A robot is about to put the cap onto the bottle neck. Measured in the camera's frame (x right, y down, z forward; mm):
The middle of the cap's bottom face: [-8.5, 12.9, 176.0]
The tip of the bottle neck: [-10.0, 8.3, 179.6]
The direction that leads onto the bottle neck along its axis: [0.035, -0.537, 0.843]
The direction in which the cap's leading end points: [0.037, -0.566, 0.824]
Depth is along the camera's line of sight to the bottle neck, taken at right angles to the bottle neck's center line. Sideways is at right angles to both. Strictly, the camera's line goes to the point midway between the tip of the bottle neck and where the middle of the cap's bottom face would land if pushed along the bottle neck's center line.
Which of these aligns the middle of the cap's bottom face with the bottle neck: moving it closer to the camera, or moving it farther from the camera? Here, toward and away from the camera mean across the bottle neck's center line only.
closer
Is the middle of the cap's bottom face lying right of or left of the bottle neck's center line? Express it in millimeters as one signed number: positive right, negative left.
+2
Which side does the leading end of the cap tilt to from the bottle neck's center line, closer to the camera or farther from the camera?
closer
